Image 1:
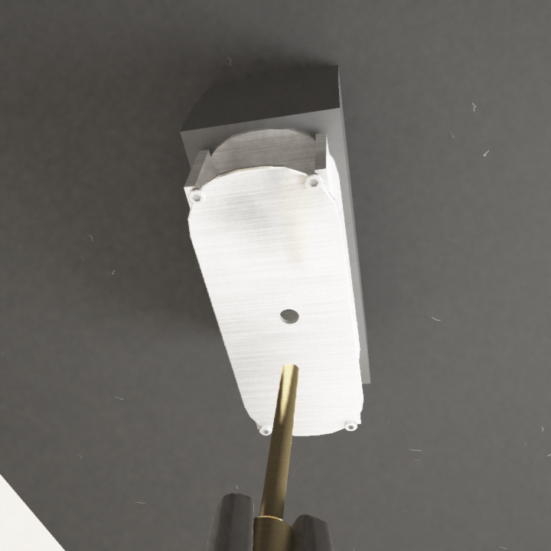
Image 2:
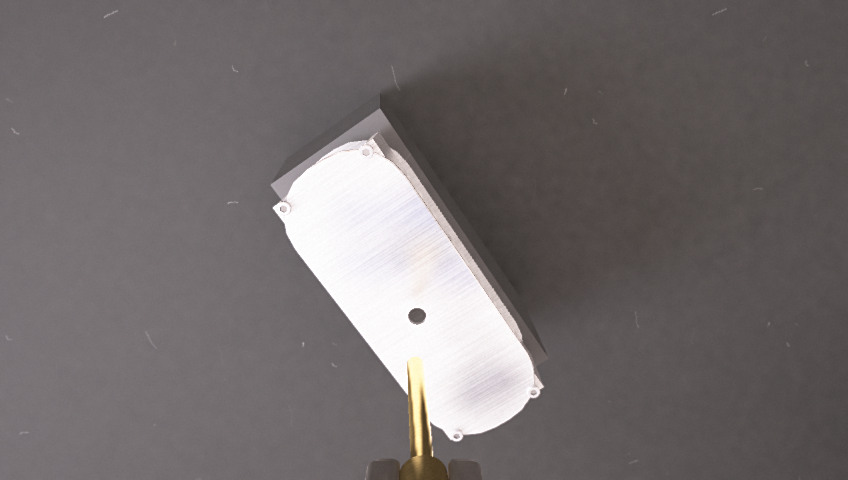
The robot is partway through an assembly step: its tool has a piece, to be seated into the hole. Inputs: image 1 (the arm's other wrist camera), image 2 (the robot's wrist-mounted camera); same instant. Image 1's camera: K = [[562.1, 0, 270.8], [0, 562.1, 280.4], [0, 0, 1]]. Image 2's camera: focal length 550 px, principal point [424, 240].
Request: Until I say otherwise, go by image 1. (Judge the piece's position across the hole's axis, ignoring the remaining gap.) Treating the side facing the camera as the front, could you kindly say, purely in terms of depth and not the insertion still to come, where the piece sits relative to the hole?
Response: In front of it
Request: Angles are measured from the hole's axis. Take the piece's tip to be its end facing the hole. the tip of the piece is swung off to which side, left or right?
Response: right
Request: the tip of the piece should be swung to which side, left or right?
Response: left
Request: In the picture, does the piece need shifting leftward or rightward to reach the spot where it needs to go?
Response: It needs shifting leftward.
